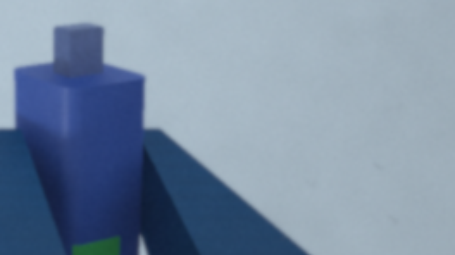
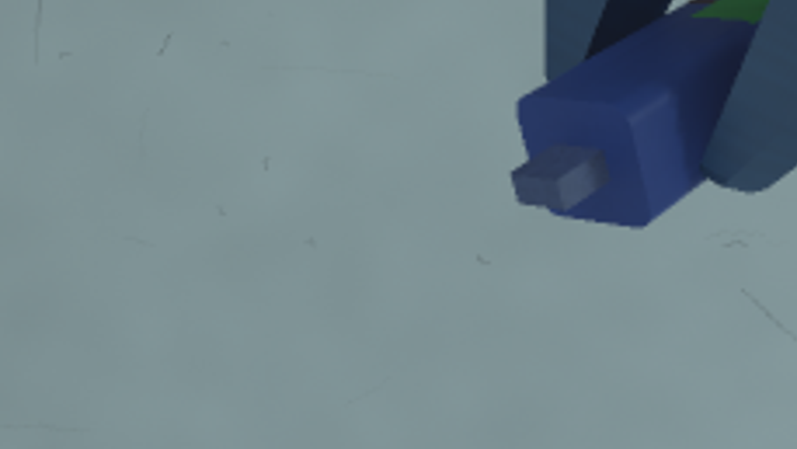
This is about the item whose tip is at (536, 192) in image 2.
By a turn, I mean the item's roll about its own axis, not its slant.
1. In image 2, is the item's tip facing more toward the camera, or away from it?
toward
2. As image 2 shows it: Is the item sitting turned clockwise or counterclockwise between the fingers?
counterclockwise
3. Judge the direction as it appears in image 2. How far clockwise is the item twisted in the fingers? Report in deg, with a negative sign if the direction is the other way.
-23
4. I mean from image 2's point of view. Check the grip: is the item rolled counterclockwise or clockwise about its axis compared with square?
counterclockwise
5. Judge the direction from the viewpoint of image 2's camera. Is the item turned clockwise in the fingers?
no
